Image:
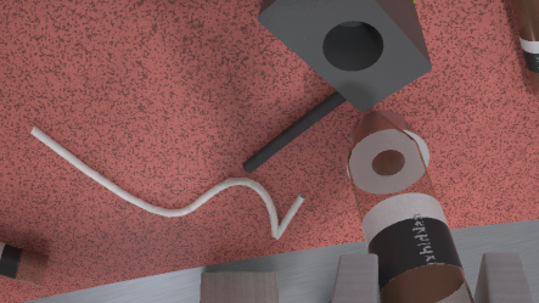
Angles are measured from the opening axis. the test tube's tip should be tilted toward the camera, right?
no
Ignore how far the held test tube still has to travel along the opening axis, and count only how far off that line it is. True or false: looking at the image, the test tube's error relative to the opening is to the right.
True
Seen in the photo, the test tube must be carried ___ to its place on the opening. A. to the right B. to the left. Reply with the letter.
B
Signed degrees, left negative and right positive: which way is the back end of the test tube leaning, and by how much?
+8°
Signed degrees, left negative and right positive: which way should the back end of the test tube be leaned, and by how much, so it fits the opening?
-8°
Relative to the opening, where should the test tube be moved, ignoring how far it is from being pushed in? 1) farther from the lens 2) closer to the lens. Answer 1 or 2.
2
